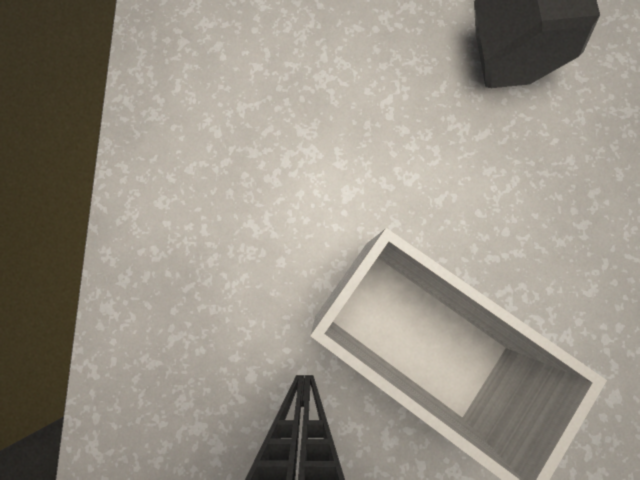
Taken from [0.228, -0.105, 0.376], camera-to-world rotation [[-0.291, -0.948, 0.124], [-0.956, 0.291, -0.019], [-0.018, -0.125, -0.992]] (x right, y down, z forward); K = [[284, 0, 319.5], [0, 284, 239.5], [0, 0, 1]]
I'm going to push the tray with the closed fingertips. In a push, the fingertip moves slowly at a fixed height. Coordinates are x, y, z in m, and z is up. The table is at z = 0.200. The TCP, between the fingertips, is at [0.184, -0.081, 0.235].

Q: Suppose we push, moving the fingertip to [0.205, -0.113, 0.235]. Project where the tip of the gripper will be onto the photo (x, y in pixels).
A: [354, 315]

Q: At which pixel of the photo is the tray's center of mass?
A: [426, 339]

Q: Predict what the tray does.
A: It slides, and turns clockwise by about 15° (seen from above).
